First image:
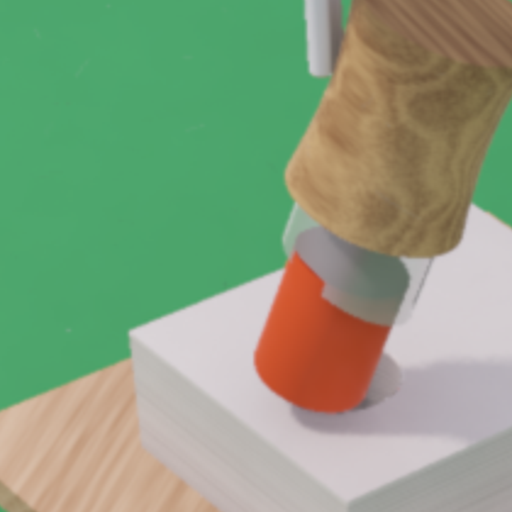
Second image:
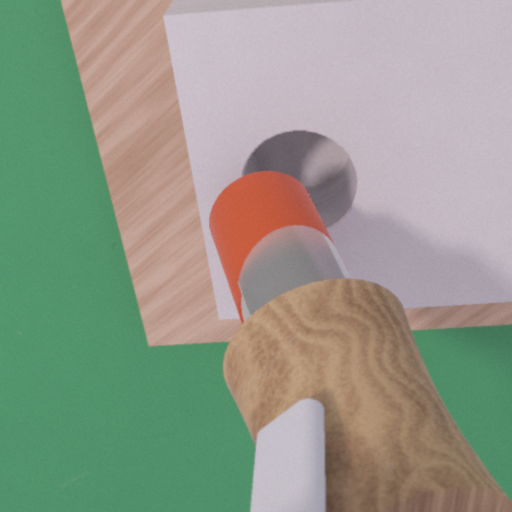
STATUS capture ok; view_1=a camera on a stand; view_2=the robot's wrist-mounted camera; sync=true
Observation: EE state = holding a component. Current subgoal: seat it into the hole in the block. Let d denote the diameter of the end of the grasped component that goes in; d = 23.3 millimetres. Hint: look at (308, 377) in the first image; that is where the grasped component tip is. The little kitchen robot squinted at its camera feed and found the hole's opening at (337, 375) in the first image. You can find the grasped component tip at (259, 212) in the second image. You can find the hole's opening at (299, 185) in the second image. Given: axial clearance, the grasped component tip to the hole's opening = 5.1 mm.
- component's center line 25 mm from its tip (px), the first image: (347, 275)
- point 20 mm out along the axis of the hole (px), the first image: (332, 290)
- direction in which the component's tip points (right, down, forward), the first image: [-0.39, 0.73, 0.56]
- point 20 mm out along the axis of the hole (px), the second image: (298, 229)
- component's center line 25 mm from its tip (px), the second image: (291, 288)
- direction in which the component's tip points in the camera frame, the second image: [-0.30, -0.68, 0.67]
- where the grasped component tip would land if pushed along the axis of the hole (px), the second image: (260, 202)
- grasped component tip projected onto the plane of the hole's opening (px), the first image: (309, 399)
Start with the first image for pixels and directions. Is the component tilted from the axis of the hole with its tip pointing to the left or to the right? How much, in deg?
21 degrees left
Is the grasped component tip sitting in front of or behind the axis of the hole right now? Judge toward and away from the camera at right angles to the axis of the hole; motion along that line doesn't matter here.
in front
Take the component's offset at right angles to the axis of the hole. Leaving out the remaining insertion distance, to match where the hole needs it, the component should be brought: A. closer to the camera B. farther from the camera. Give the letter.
B
